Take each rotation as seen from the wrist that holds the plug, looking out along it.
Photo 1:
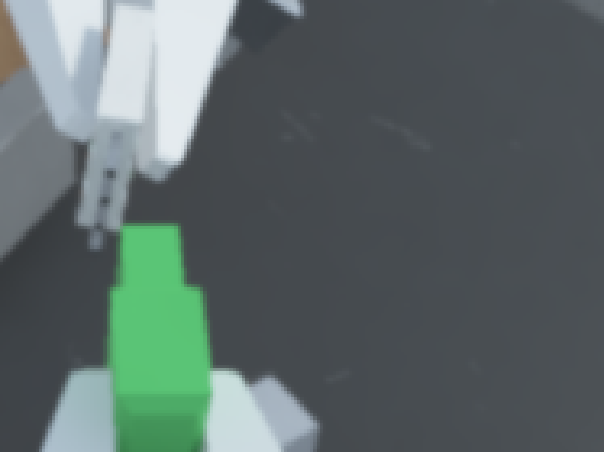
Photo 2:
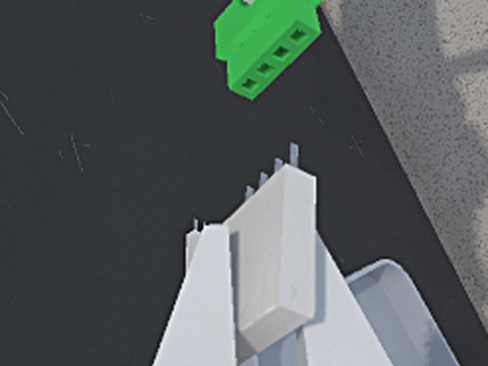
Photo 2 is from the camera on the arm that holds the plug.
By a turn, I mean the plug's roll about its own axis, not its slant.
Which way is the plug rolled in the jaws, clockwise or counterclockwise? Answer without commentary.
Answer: clockwise
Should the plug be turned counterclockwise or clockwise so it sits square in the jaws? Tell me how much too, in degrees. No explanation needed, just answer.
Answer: 29° counterclockwise
